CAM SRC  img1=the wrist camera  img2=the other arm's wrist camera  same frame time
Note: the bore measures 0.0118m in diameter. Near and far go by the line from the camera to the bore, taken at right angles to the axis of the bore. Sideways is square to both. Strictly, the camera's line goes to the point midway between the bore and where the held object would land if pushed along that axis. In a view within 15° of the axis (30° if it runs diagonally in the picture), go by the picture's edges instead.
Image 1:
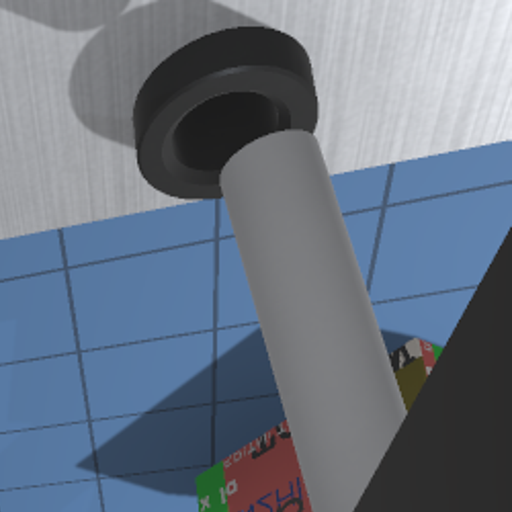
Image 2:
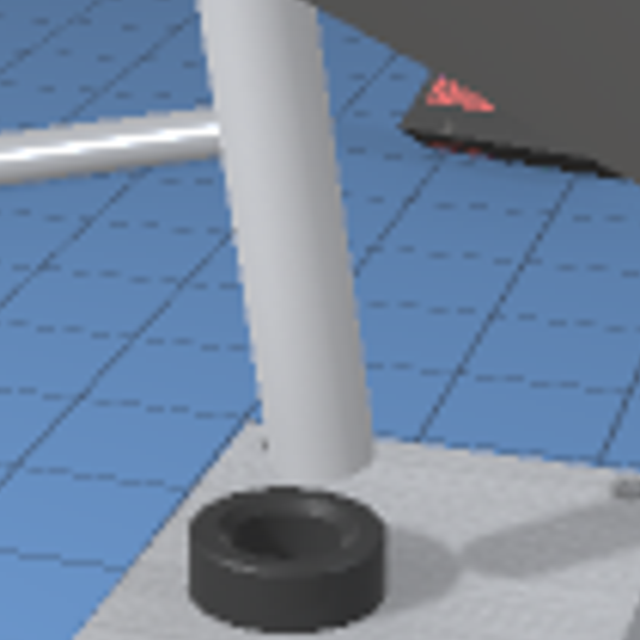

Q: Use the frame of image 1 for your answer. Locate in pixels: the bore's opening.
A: [225, 139]
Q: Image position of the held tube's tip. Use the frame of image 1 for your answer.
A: [268, 164]
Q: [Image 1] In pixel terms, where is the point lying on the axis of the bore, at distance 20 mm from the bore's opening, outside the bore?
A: [243, 269]
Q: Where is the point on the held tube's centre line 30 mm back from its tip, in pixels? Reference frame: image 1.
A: [338, 395]
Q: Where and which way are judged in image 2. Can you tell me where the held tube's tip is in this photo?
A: [322, 457]
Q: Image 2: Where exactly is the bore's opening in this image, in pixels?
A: [287, 527]
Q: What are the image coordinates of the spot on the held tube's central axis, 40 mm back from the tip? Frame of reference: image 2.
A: [265, 61]
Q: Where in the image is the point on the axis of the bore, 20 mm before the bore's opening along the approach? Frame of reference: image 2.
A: [290, 337]
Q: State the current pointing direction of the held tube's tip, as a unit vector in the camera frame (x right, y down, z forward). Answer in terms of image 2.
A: [0.18, 0.86, 0.48]
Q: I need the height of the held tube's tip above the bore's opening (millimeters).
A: 9.6 mm
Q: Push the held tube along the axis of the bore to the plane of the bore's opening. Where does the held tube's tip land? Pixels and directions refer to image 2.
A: [321, 547]
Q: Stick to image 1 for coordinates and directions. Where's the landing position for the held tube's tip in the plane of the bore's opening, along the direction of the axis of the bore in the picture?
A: [258, 103]
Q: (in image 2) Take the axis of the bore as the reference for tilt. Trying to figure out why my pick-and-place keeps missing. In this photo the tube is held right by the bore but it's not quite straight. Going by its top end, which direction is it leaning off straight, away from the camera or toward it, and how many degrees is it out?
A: Toward the camera, 5°
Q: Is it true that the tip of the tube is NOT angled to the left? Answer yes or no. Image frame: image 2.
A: yes
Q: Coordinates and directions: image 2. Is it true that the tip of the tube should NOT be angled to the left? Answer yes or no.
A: no
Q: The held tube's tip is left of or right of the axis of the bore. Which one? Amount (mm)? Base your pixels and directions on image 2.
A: right, 3.3 mm
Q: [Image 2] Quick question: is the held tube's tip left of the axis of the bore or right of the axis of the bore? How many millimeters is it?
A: right, 3.3 mm
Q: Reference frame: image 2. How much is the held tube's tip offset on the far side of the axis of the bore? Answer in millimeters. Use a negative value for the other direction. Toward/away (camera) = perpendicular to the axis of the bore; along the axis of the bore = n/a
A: -4.4
